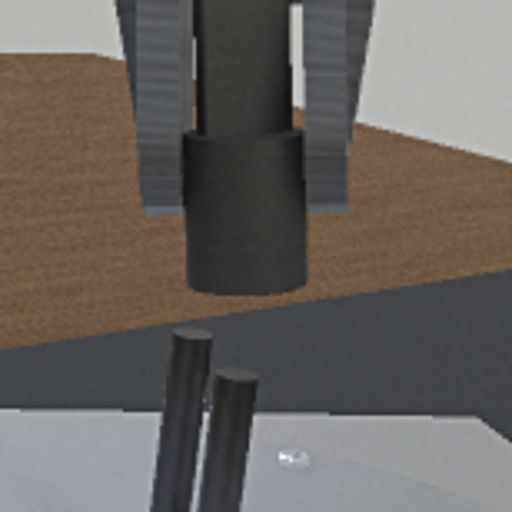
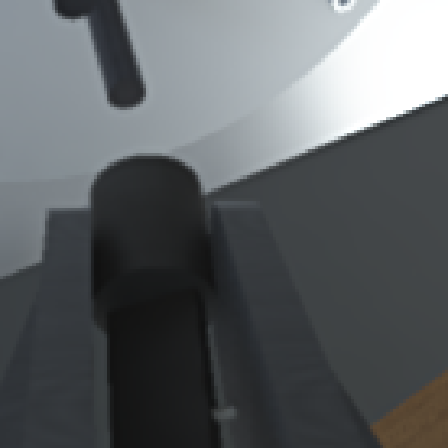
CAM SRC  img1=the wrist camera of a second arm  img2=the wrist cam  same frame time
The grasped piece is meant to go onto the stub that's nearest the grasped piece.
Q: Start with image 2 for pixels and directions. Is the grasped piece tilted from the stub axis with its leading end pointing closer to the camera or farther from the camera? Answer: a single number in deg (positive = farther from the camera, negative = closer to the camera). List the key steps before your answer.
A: If it were straight, the grasped piece would be seen about 49° from end-on
It's seen about 46° from end-on
Its back end leans 49 - 46 = 3° closer to the camera, so its leading end points farther from the camera
So: 3

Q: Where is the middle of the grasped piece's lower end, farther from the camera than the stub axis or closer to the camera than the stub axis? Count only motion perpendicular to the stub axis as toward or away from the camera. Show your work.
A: Image 2: leading end at (145, 193), stub at (127, 94)
Image 1: leading end at (247, 284), stub at (236, 374)
Let g be the gap along the axis, d the offset away from image 2's camera, and s the offset to the right in image 2
s ≈ -1.2 mm
In image 2 it looks 13.0 mm out along the axis: 0.69 g + 0.72 d = 13.0
In image 1 it looks 10.8 mm out along the axis: 0.96 g - 0.27 d + 0.05 s = 10.8
Solving: g = 12.9 mm, d = 5.7 mm
So: farther

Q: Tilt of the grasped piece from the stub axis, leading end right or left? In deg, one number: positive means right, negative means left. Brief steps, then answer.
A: Leading end at (145, 193)
30 mm back along its center line: (161, 396)
If it were straight, that would be at (202, 396)
The difference has a component of 39.0 px left
At about 9.27 px/mm, that's 39.0 / 9.27 = 4.2 mm
Its back end leans asin(4.2 / 30) = 8° that way, so its leading end points right
So: 8
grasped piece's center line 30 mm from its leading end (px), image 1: (242, 35)
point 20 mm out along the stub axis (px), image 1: (257, 217)
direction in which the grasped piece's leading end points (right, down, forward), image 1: [0.01, 0.99, 0.14]
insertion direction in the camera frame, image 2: [-0.18, -0.62, 0.77]
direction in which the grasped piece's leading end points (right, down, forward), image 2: [-0.03, -0.60, 0.80]
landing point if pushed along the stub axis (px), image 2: (126, 125)
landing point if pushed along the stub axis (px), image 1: (234, 386)

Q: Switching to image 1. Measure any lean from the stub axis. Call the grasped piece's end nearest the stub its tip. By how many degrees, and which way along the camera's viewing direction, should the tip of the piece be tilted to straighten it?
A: 2° away from the camera
